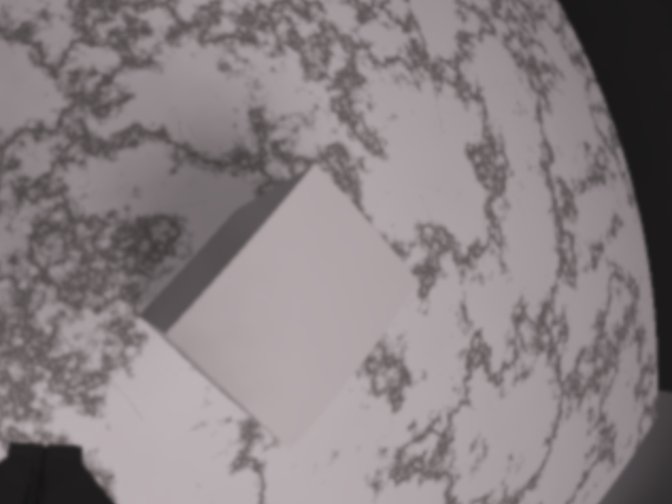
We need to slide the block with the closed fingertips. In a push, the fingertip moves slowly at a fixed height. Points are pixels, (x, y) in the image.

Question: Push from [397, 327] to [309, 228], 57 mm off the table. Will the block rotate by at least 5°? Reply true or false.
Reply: true
